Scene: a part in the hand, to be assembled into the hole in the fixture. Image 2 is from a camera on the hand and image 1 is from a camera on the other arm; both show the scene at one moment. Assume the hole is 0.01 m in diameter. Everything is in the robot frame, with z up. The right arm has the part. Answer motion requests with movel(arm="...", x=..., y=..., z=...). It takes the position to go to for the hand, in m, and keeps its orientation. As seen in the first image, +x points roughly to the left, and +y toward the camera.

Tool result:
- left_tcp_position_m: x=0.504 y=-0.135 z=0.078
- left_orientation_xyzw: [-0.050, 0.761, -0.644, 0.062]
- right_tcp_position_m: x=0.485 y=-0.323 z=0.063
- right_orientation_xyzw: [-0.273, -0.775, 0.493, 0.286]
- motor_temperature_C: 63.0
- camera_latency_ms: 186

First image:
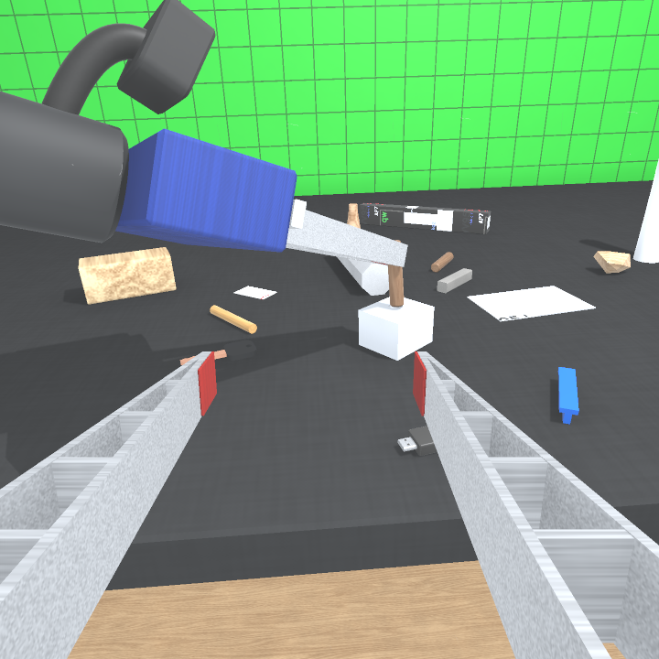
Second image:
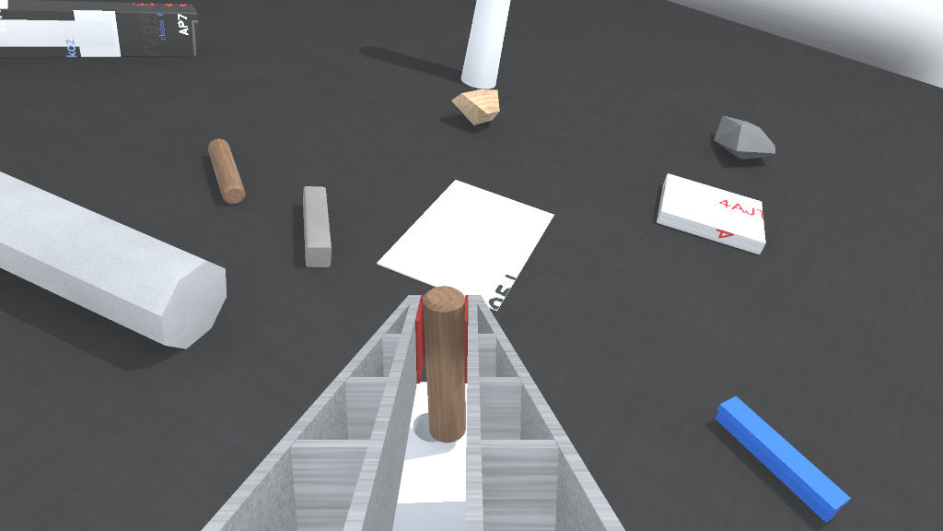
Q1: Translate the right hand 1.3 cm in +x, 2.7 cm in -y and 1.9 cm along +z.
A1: movel(arm="right", x=0.498, y=-0.350, z=0.082)
